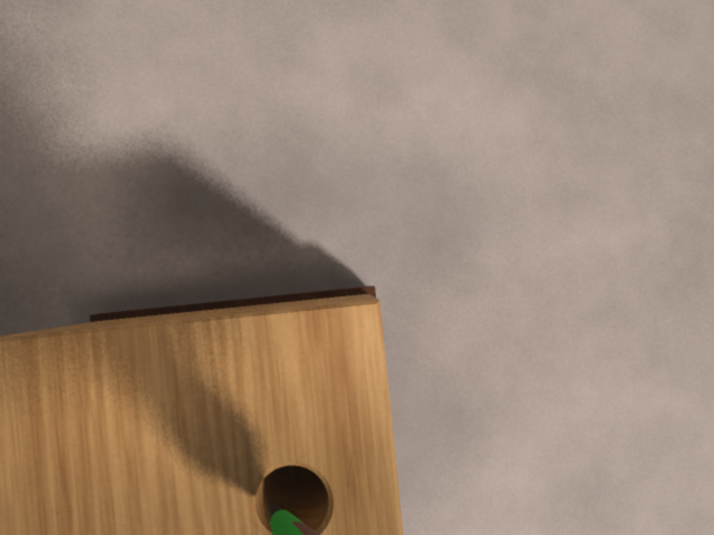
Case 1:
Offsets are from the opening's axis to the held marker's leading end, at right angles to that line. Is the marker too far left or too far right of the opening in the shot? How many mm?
Left, 3.7 mm
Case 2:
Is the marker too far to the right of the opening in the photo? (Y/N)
N
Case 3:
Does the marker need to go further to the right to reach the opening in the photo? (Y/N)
Y
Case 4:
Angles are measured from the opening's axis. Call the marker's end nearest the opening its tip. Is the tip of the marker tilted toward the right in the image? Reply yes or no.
no
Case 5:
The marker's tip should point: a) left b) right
b
